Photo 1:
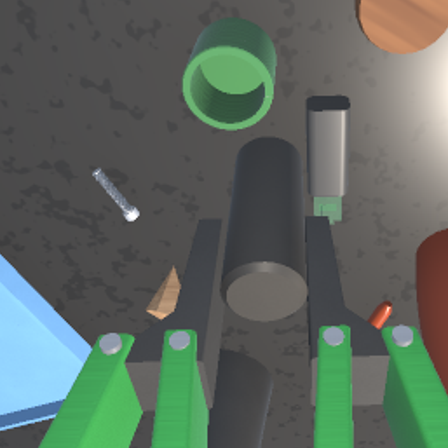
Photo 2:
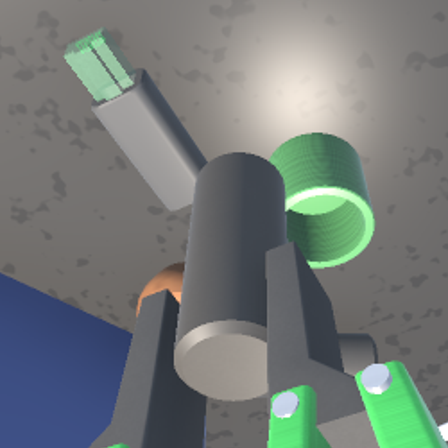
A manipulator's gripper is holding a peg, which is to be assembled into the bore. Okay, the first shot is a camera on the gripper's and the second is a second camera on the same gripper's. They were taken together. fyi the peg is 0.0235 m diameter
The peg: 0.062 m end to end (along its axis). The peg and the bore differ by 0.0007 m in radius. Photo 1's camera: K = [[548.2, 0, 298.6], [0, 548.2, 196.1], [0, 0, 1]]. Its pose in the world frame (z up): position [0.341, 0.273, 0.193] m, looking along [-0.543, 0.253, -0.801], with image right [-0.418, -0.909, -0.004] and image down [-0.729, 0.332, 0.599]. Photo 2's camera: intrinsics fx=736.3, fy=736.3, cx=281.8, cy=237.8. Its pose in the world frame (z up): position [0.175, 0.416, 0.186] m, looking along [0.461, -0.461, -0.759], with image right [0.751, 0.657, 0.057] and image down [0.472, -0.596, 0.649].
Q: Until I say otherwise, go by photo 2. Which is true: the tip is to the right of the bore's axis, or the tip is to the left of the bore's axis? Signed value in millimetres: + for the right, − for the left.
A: -21.1
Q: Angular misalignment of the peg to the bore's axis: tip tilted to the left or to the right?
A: right
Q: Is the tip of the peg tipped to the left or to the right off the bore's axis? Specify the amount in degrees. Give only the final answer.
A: 2° right
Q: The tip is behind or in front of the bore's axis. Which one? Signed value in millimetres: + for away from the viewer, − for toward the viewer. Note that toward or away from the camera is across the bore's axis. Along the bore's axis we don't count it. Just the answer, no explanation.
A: -20.0
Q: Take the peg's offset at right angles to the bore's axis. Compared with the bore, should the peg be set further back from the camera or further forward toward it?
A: Further back
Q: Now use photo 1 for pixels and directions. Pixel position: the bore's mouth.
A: (227,90)
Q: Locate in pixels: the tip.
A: (269,161)
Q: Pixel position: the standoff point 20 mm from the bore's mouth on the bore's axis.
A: (220,120)
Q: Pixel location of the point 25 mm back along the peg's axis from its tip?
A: (267,207)
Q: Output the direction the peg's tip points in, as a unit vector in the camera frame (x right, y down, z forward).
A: [-0.02, -0.63, 0.78]
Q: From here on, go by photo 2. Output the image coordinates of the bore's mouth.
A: (322,229)
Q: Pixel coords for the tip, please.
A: (240,186)
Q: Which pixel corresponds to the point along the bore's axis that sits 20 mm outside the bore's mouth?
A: (329,278)
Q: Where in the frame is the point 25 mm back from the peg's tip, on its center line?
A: (237,247)
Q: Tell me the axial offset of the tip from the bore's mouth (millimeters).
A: 3.1
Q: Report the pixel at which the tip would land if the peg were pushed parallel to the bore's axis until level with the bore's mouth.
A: (240,179)
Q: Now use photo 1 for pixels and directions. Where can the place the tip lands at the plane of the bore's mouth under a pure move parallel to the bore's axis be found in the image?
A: (269,157)
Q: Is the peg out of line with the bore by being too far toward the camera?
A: No
